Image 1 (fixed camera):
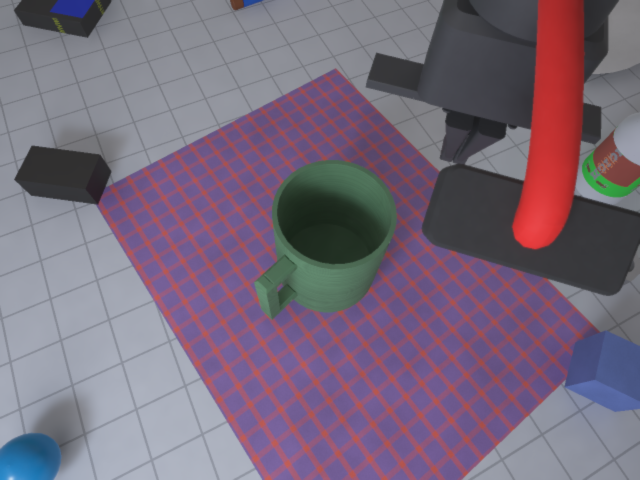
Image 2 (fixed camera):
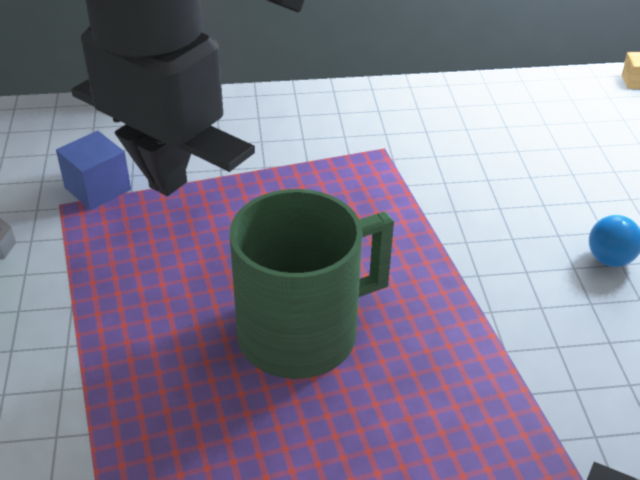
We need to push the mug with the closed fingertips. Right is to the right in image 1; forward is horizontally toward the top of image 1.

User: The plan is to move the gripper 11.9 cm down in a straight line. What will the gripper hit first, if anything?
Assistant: The mug
